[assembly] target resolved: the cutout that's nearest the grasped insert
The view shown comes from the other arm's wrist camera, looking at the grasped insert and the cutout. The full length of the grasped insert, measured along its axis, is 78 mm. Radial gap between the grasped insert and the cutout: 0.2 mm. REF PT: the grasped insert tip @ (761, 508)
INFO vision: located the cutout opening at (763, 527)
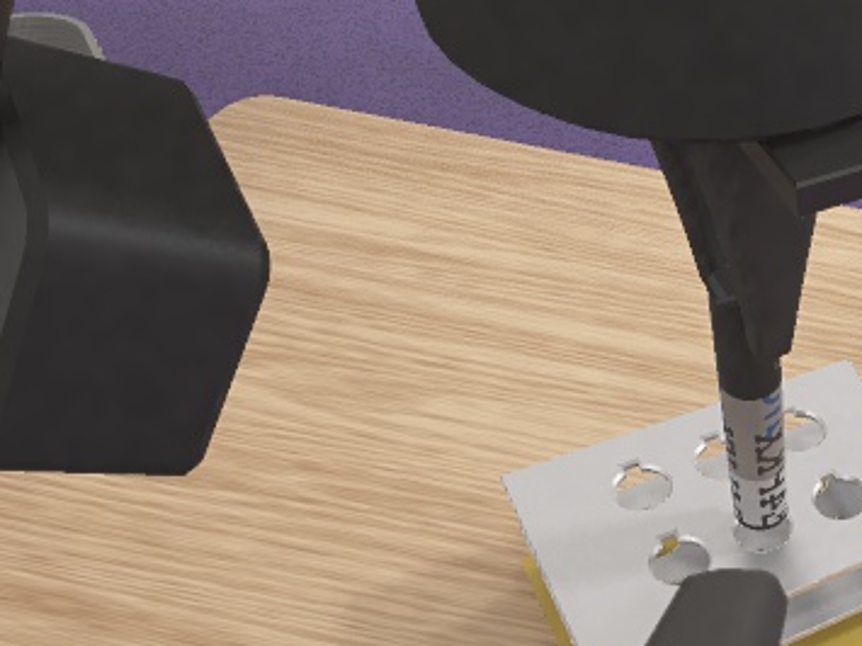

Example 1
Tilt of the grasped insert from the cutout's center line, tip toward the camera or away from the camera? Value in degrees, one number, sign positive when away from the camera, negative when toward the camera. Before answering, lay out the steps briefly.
Tip at (761, 508)
50 mm back along its center line: (750, 379)
If it were straight, that would be at (744, 369)
The difference has a component of 9.5 px toward the camera
At about 3.47 px/mm, that's 9.5 / 3.47 = 2.7 mm
Its tail end leans asin(2.7 / 50) = 3° that way, so its tip points away from the camera
Answer: 3
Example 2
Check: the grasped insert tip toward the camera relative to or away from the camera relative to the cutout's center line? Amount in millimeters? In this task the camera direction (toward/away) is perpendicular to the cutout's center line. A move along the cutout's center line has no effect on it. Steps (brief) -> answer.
Tip at (761, 508), cutout at (763, 527)
Gap along the axis ≈ 8.3 mm
Pushed straight in, it lands at (763, 527)
Its miss has a component of 0.4 px away from the camera
Scale that way ≈ 3.23 px/mm
Offset = 0.4 / 3.23 = 0.1 mm
Answer: 0.1 mm away
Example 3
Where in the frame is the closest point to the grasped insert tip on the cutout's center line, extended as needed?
(760, 508)
